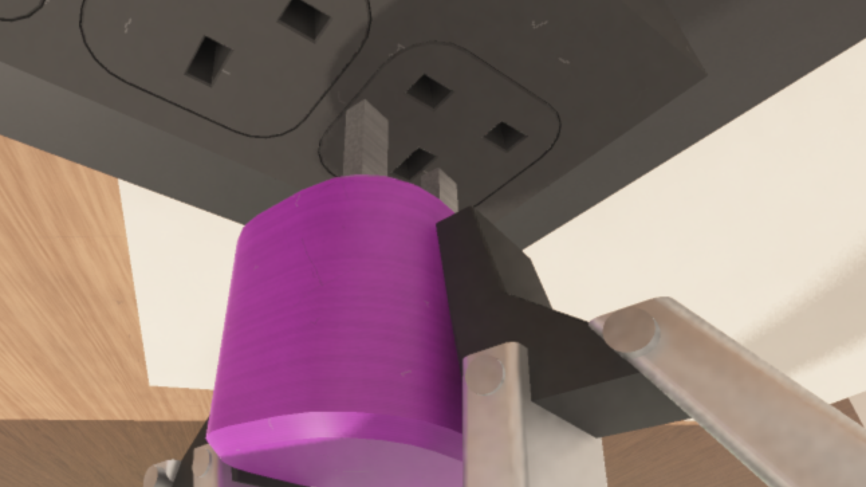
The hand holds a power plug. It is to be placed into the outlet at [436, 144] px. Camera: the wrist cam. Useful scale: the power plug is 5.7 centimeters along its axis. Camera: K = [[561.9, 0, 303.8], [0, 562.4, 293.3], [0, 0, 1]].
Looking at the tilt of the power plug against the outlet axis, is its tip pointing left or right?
right

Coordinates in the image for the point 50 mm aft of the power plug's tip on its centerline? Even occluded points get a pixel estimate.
(356, 424)

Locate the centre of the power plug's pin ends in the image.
(364, 169)

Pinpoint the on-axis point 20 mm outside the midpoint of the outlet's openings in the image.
(448, 215)

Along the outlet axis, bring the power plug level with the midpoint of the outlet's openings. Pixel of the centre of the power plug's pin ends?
(360, 114)

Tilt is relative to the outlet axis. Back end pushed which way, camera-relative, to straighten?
Toward the camera.

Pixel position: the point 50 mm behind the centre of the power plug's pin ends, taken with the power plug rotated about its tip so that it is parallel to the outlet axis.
(384, 419)

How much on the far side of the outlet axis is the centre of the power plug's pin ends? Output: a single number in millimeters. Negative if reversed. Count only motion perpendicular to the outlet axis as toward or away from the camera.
-12.4

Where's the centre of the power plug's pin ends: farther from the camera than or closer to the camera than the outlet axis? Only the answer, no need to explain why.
closer

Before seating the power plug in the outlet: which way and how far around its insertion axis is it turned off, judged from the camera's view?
clockwise 13.6°

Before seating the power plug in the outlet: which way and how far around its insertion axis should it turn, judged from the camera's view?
counterclockwise 13.6°

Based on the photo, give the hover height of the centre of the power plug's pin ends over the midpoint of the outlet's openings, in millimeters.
15.6 mm

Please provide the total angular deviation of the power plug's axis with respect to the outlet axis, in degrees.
5.8°
